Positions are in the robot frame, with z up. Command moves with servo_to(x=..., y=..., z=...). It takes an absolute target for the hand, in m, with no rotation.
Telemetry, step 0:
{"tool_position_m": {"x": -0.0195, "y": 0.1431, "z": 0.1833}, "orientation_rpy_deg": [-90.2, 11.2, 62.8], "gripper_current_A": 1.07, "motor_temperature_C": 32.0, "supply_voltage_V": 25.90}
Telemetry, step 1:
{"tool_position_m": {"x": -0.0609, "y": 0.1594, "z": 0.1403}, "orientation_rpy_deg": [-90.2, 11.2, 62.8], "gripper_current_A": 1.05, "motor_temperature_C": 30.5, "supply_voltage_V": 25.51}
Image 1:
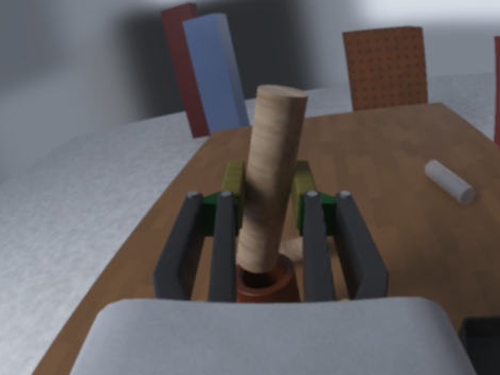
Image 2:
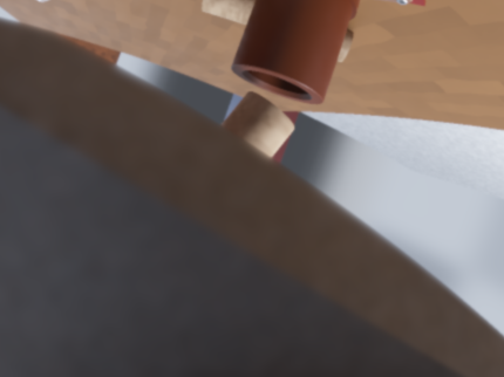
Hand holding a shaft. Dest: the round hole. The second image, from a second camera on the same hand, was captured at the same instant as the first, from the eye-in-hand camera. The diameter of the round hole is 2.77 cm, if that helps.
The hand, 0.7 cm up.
servo_to(x=-0.0609, y=0.1594, z=0.1473)
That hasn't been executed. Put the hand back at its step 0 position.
servo_to(x=-0.0195, y=0.1431, z=0.1833)
